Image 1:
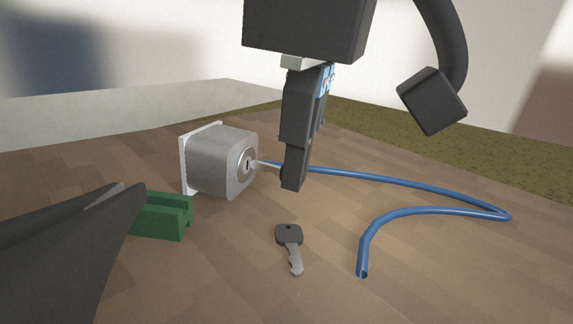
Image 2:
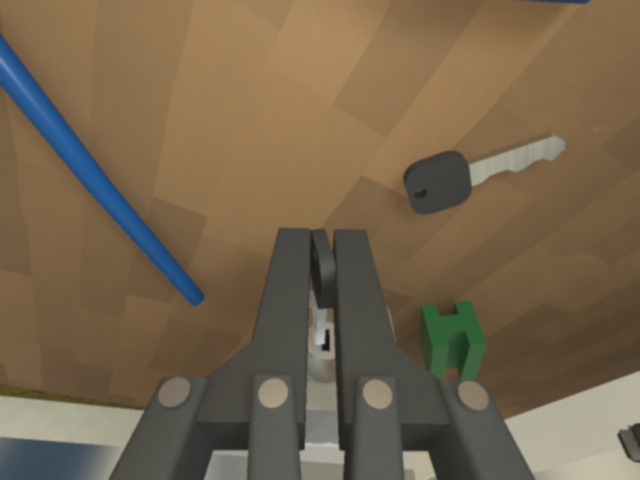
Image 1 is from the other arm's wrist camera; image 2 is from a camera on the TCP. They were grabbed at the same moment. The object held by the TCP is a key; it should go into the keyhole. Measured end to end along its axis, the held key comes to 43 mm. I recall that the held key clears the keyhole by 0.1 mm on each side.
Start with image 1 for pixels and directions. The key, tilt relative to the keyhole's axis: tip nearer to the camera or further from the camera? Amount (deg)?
nearer, 4°
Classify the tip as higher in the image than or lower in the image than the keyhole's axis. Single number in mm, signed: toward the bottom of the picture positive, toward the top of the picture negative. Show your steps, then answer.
Tip at [250, 163], keyhole at [247, 165]
Gap along the axis ≈ 1.4 mm
Pushed straight in, it lands at [249, 163]
Its miss has a component of 2.3 px toward the top of the picture
Scale that way ≈ 1.29 px/mm
Offset = 2.3 / 1.29 = 1.8 mm
Final answer: -1.8
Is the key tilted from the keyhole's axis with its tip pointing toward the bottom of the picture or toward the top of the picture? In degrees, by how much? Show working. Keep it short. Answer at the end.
Tip at [250, 163]
30 mm back along its center line: [287, 173]
If it were straight, that would be at [286, 173]
The difference has a component of 0.4 px toward the bottom of the picture
At about 1.33 px/mm, that's 0.4 / 1.33 = 0.3 mm
Its back end leans asin(0.3 / 30) = 1° that way, so its tip points toward the top of the picture
Final answer: up, 1°
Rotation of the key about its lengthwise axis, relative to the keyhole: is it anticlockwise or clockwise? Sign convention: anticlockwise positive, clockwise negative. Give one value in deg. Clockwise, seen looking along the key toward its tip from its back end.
10
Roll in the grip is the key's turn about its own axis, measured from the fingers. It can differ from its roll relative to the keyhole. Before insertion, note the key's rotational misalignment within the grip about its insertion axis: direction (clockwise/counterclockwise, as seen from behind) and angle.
Counterclockwise, 10°
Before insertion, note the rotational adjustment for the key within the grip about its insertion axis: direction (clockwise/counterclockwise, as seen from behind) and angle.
Clockwise, 10°
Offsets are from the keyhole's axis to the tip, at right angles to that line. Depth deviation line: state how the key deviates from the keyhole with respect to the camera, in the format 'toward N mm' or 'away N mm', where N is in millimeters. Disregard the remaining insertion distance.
away 2.3 mm
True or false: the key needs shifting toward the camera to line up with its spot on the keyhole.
True
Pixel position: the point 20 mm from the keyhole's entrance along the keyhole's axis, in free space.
[270, 171]
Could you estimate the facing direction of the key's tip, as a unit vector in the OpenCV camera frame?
[-0.94, -0.25, 0.21]
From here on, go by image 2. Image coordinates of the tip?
[317, 338]
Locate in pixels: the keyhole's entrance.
[325, 339]
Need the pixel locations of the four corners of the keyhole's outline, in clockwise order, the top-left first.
[321, 328], [329, 329], [330, 351], [321, 351]
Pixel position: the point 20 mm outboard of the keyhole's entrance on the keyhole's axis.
[332, 305]
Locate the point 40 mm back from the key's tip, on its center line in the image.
[321, 252]
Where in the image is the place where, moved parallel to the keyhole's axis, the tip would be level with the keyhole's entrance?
[317, 340]
